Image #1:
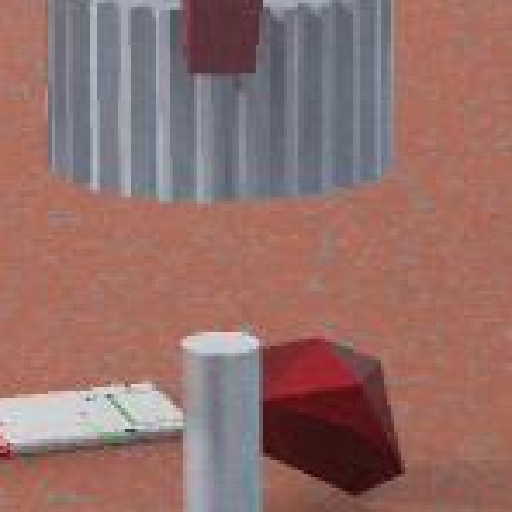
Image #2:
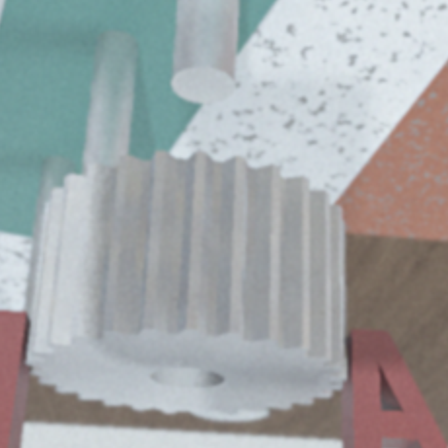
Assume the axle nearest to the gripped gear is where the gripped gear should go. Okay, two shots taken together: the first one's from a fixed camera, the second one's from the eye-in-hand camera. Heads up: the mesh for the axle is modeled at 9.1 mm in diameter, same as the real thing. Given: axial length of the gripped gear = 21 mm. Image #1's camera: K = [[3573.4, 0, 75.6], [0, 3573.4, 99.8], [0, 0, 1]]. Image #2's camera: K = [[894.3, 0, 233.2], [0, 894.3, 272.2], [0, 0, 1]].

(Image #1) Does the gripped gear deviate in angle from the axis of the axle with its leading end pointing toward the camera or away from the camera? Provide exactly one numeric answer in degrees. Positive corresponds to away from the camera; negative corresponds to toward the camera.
-0.3
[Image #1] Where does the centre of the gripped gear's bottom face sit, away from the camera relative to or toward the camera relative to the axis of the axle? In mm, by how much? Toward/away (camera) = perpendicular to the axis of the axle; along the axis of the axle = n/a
0.0 mm
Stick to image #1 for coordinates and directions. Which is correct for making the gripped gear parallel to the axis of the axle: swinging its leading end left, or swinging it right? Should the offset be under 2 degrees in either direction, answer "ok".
ok
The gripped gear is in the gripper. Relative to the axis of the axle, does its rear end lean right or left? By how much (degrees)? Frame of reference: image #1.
0.2 degrees right
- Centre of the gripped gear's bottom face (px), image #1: [219, 159]
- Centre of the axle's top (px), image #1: [221, 343]
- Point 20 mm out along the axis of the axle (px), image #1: [219, 175]
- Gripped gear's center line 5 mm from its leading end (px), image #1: [219, 116]
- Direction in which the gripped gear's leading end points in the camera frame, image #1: [0.01, 0.97, 0.23]
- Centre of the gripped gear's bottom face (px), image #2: [195, 224]
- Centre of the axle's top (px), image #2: [203, 85]
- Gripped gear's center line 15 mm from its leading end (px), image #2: [189, 330]
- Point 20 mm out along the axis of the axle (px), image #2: [196, 211]
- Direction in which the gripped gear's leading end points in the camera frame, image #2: [0.03, -0.93, 0.37]
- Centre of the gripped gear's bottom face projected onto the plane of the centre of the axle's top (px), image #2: [203, 85]
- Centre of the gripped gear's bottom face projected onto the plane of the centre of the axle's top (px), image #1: [221, 343]
